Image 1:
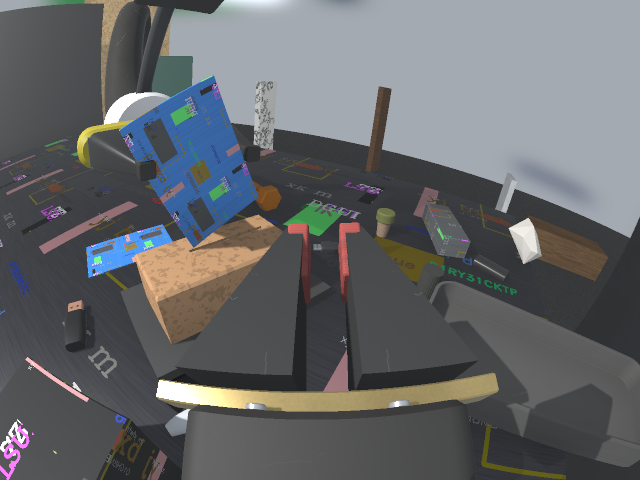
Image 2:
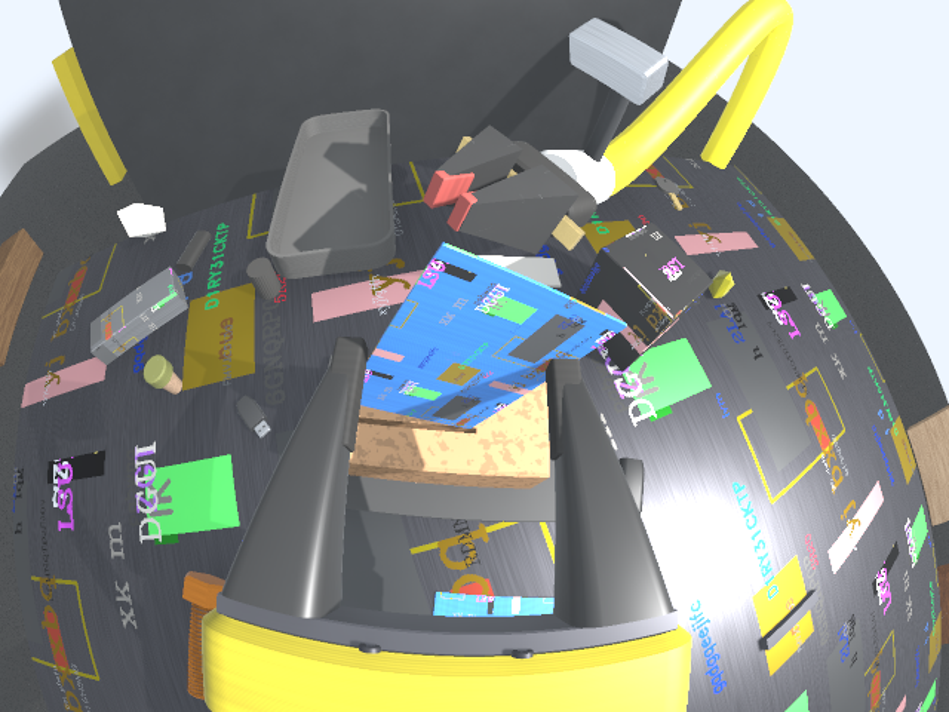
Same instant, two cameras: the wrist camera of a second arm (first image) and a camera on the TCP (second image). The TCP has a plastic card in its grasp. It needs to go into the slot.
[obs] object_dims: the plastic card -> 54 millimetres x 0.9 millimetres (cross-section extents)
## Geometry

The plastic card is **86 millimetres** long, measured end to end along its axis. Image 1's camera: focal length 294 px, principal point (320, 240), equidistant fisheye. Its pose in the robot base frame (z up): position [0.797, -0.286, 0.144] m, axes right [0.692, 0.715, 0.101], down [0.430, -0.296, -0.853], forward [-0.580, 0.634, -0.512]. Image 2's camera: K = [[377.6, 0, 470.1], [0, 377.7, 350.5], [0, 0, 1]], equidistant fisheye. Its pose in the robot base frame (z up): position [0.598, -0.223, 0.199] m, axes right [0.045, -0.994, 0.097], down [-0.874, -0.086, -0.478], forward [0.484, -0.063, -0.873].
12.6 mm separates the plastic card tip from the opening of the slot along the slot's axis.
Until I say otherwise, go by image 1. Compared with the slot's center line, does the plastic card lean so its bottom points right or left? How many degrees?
Right, 19°
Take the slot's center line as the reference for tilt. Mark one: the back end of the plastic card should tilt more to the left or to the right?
right
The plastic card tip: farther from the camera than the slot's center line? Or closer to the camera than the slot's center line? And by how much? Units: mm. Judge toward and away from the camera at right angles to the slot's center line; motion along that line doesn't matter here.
Closer, 0.1 mm
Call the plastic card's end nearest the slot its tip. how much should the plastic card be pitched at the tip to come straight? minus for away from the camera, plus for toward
+15°
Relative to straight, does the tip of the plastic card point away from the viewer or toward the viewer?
away
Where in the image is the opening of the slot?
(227, 238)
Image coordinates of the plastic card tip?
(226, 221)
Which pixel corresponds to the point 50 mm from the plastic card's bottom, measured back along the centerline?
(194, 158)
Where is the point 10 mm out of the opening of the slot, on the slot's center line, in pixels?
(226, 224)
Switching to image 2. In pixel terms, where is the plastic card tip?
(410, 415)
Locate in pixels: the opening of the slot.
(411, 425)
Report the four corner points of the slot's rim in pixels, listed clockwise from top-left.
(349, 416), (476, 427), (476, 433), (348, 421)
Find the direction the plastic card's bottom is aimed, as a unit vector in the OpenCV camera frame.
[-0.49, 0.46, 0.74]
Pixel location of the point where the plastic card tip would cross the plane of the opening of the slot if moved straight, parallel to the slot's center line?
(411, 425)
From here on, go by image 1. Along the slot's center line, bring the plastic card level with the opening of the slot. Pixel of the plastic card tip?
(227, 238)
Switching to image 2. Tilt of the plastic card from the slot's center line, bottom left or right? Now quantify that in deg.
Left, 24°
